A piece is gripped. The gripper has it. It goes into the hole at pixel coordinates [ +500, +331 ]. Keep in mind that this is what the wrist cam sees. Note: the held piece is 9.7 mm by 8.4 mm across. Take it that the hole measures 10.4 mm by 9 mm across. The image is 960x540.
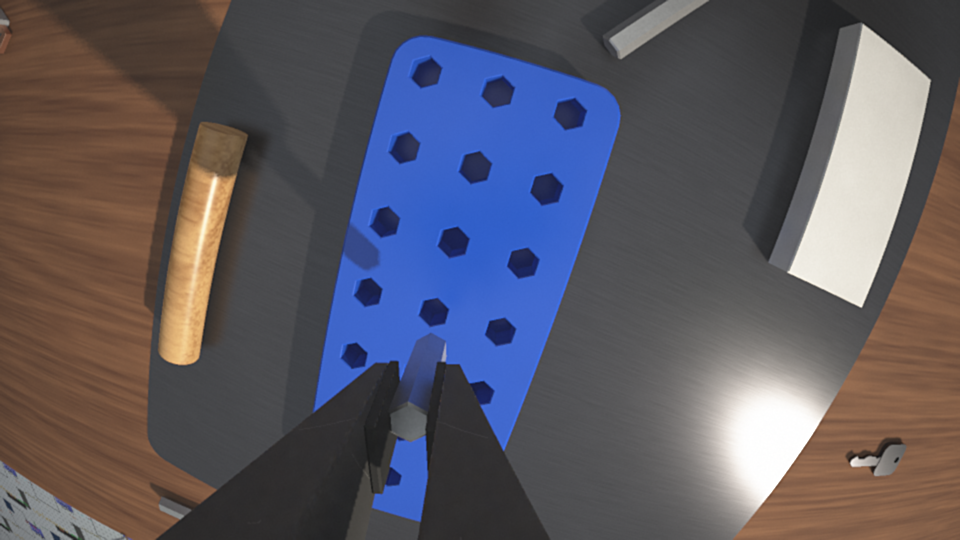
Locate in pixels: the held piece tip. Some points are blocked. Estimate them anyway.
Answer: (431, 347)
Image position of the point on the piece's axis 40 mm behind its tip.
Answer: (411, 415)
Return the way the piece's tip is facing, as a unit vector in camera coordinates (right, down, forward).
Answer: [0.01, -0.20, 0.98]
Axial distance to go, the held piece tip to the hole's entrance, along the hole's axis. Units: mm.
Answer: 22 mm
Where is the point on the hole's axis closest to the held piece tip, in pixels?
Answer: (499, 360)
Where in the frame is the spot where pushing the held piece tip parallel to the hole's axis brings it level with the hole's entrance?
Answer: (441, 320)
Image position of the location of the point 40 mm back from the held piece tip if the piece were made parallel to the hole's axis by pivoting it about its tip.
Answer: (405, 423)
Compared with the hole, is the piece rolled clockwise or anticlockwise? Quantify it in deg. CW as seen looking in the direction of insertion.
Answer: Anticlockwise, 15.9 degrees
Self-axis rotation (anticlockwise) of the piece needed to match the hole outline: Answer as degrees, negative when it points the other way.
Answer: -15.9
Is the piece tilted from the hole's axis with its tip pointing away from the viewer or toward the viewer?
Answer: Away
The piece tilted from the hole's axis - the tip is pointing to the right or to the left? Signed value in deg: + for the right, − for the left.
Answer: -1.5
